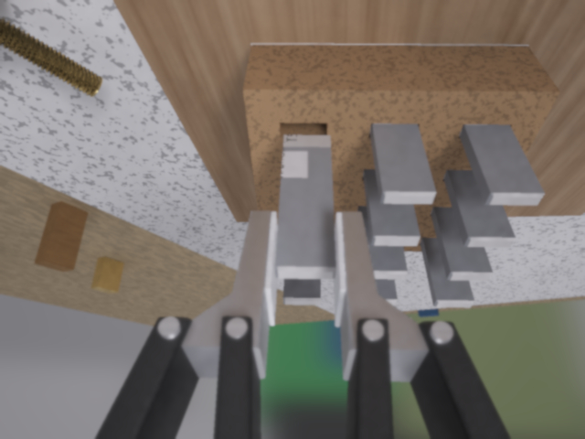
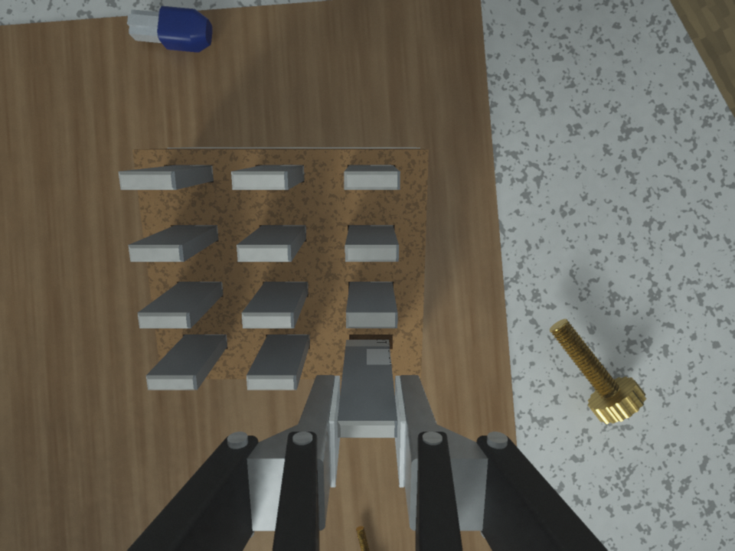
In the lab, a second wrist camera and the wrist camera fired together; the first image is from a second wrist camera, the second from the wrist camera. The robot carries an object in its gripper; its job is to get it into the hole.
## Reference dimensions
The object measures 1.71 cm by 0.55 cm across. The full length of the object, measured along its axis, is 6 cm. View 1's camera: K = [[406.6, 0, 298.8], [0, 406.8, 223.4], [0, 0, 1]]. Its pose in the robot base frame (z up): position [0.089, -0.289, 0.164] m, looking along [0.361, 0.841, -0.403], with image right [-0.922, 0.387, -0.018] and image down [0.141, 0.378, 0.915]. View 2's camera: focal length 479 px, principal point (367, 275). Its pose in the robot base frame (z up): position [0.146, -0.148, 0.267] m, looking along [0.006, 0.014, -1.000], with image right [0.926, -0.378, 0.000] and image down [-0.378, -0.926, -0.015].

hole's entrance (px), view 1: (303, 130)
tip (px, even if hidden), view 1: (307, 139)
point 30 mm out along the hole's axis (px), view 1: (302, 185)
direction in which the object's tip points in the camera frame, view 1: [0.02, -0.77, 0.64]
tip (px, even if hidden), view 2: (367, 345)
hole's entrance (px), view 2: (370, 341)
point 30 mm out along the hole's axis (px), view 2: (371, 375)
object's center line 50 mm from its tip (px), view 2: (367, 411)
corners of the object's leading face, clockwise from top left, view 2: (348, 340), (386, 340), (386, 349), (348, 349)
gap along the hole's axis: 0.0048 m
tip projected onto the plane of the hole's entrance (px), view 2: (367, 340)
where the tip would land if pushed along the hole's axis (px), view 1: (307, 131)
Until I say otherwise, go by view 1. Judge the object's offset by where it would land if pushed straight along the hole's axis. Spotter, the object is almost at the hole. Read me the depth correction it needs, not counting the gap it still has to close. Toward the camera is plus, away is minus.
+0.7 mm
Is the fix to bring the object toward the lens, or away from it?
Toward the lens, 0.7 mm.
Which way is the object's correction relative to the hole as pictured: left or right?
Left
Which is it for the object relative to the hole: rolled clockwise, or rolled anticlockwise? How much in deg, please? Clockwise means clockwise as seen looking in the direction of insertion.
0 degrees
